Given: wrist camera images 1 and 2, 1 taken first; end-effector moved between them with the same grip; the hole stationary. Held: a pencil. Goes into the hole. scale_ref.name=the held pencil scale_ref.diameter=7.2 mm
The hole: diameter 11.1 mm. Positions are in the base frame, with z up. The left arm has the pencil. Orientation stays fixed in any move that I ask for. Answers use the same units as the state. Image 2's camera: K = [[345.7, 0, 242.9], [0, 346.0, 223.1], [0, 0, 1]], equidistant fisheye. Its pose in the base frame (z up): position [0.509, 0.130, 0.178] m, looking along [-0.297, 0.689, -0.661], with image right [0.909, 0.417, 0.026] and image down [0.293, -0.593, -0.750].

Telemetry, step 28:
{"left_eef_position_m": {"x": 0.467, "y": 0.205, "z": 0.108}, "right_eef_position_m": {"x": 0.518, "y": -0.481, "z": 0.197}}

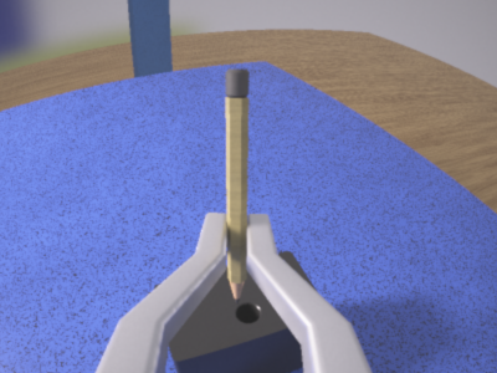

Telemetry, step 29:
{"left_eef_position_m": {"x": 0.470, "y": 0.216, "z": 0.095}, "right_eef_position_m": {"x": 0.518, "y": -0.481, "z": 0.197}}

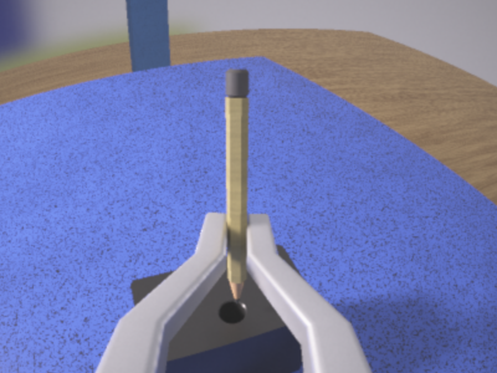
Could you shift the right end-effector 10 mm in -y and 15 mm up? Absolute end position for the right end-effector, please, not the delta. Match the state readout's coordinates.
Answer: {"x": 0.518, "y": -0.491, "z": 0.212}
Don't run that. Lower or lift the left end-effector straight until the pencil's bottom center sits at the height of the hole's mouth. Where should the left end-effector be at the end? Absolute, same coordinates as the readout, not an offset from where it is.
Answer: {"x": 0.470, "y": 0.216, "z": 0.089}
